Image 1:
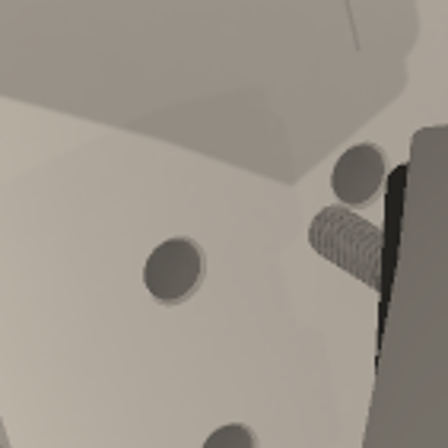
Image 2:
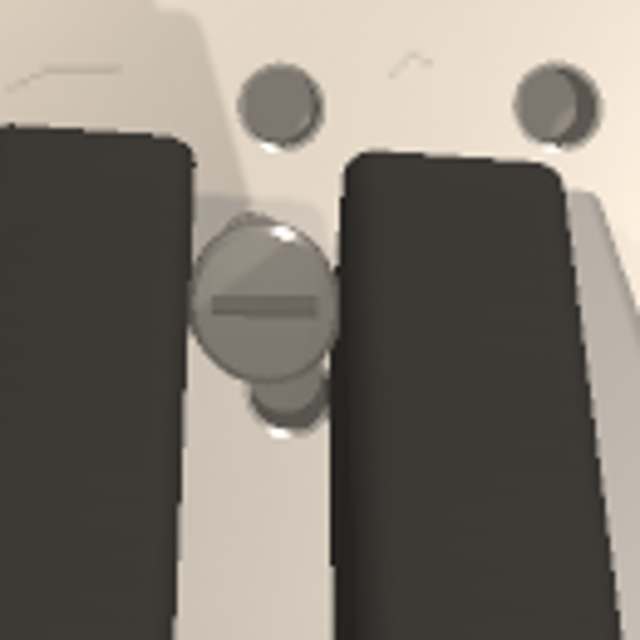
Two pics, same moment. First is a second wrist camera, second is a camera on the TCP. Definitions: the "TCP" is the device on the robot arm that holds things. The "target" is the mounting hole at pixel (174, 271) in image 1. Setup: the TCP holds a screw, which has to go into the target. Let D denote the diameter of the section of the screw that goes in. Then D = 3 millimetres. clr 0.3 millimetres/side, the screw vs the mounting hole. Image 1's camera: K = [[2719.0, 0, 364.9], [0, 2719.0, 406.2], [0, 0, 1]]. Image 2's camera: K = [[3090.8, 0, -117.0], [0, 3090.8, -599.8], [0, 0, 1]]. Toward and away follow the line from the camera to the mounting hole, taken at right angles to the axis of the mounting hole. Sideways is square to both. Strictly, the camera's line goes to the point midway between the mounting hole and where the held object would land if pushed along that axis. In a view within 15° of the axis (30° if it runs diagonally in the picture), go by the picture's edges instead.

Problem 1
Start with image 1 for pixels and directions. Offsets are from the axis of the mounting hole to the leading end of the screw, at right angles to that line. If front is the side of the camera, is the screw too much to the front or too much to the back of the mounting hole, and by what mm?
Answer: Too much to the back, 2.9 mm.

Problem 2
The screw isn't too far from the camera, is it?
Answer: Yes, it is.

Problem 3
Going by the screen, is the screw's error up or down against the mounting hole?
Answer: The error is up on the screen.

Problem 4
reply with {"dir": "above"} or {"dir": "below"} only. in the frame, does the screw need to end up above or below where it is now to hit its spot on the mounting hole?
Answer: {"dir": "below"}

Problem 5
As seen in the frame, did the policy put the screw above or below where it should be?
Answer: Above
